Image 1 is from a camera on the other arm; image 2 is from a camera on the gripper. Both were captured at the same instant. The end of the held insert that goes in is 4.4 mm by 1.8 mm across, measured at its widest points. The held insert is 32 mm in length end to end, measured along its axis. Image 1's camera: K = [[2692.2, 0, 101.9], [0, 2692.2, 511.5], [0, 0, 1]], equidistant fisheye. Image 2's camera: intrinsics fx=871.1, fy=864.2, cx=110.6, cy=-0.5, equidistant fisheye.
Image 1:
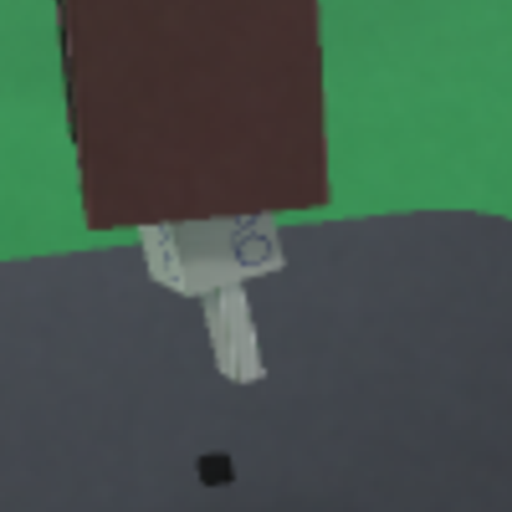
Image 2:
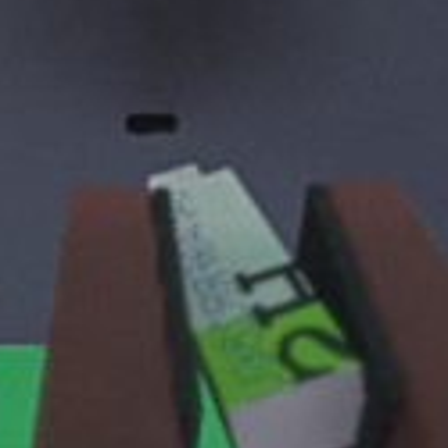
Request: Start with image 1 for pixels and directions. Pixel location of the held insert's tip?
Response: (241, 373)

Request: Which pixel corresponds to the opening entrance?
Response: (215, 469)

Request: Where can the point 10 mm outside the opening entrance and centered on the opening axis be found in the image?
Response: (200, 321)

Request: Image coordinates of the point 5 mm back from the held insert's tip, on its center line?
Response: (223, 298)

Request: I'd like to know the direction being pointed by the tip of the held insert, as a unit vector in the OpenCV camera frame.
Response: [0.24, 0.92, 0.31]

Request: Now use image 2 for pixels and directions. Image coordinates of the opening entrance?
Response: (151, 124)

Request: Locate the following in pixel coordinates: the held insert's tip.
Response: (173, 179)

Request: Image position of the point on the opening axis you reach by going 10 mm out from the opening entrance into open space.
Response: (160, 185)

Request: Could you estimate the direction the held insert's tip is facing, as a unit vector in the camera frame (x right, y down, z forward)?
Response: [-0.16, -0.25, 0.96]

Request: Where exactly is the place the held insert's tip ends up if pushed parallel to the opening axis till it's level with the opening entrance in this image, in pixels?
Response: (167, 145)

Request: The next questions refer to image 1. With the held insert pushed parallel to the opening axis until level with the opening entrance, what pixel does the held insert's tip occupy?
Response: (249, 454)

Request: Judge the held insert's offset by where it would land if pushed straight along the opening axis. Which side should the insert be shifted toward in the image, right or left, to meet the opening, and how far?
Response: Left, 2.2 mm

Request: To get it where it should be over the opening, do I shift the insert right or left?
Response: left

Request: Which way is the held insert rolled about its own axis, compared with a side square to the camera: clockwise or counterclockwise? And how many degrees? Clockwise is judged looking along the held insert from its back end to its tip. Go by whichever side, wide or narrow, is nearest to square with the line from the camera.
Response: Hard to tell from this view: somewhere between 3° counterclockwise and 38° counterclockwise. A closer look or another angle would help.

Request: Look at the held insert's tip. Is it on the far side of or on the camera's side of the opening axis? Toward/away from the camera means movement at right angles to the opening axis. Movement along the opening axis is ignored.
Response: far side

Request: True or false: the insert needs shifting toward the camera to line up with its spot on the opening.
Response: True

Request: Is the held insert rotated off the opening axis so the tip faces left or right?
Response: right

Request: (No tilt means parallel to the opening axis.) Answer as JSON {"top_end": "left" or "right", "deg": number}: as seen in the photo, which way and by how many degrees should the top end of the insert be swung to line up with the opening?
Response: {"top_end": "right", "deg": 8}

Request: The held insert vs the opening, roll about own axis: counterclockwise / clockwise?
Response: counterclockwise

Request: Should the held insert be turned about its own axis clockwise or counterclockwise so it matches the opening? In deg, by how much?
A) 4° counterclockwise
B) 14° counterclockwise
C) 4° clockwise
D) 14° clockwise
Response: D

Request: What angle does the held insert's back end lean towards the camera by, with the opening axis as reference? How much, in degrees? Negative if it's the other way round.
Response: -7

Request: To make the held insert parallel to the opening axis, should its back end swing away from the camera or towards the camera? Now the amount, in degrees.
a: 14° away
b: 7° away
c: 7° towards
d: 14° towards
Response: c
